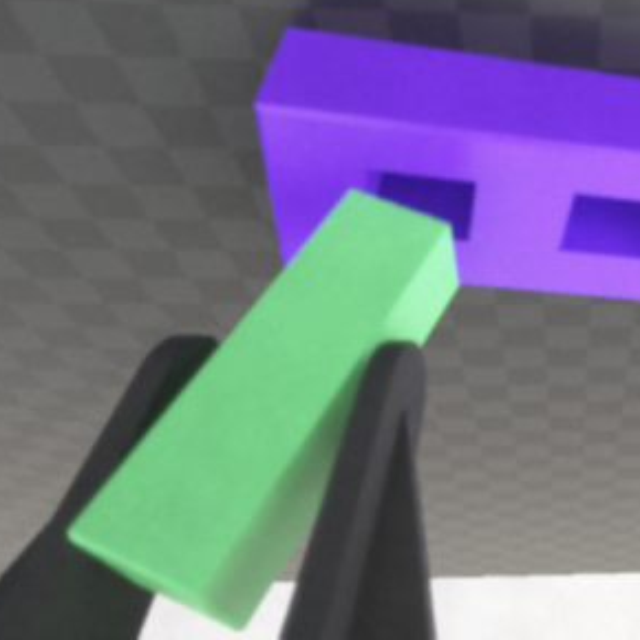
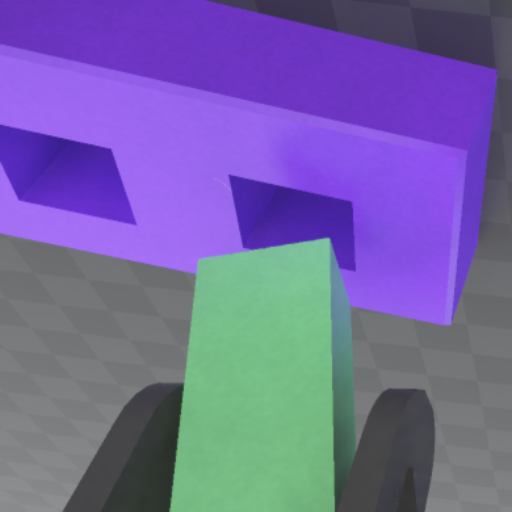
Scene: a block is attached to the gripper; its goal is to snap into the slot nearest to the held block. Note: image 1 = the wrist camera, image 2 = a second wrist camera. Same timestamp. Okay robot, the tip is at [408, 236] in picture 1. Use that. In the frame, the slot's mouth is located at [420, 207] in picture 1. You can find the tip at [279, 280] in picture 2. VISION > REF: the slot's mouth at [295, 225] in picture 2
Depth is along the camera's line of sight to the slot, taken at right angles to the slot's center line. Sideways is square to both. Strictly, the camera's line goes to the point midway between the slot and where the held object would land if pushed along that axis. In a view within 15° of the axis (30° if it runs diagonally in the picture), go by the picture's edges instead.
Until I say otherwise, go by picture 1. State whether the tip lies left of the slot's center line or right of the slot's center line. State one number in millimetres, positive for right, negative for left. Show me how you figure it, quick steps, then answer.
Tip at [408, 236], slot at [420, 207]
Gap along the axis ≈ 6.7 mm
Pushed straight in, it lands at [416, 196]
Its miss has a component of 6.0 px left
Scale that way ≈ 7.32 px/mm
Offset = 6.0 / 7.32 = 0.8 mm
So: -0.8
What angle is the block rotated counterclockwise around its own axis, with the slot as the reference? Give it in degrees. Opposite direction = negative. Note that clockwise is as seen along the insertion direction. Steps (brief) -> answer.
Across its tip, its midline runs from [364, 220] to [452, 253]
Matched to the slot, that would run from [364, 216] to [452, 256]
So it's rolled about 8° counterclockwise
So: 8
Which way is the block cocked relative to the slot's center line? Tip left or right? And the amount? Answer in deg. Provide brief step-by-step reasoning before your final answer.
Tip at [408, 236]
30 mm back along its center line: [255, 450]
If it were straight, that would be at [359, 471]
The difference has a component of 108.4 px left
At about 9.93 px/mm, that's 108.4 / 9.93 = 10.9 mm
Its tail end leans asin(10.9 / 30) = 21° that way, so its tip points right
So: Right, 21°
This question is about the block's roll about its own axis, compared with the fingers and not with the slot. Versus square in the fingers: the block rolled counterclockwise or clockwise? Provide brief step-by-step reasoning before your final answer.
Across its tip, its midline runs from [364, 220] to [452, 253]
Square in the fingers, that would run from [365, 223] to [451, 250]
So it's rolled about 5° clockwise
So: Clockwise
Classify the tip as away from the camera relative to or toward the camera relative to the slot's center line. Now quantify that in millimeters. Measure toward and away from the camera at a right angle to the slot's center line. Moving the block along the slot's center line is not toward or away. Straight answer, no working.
Toward, 2.4 mm
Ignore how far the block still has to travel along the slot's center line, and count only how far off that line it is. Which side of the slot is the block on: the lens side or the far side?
the lens side
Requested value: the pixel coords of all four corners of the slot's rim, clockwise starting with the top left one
[365, 168], [477, 181], [469, 242], [367, 231]
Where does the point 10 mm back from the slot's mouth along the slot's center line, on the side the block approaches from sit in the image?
[408, 268]
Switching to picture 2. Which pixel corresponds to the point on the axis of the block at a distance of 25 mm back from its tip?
[273, 476]
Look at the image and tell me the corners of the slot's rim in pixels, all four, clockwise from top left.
[228, 174], [352, 201], [355, 271], [243, 247]
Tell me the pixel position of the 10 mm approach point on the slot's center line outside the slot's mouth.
[260, 290]
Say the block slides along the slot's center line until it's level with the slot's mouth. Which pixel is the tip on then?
[301, 238]
